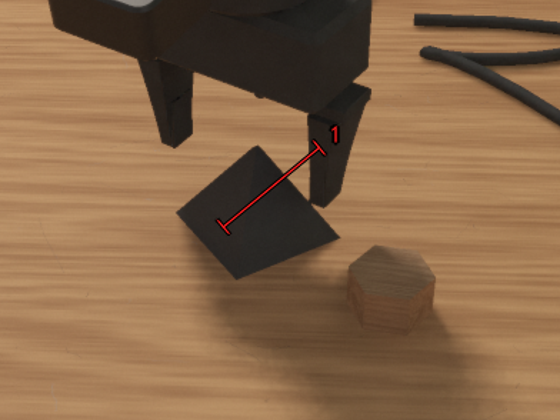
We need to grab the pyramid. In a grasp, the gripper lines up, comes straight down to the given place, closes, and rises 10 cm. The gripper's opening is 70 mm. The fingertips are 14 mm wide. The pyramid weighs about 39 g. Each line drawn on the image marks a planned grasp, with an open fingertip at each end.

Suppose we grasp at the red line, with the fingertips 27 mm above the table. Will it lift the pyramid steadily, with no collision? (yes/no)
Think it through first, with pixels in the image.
Open fingertips: [223, 226] and [319, 147]
Way in: clear.
The fingers overlap it by 15 mm from their tips.
They meet a corner or a slope.
That's too steep for friction to hold.
Answer: no
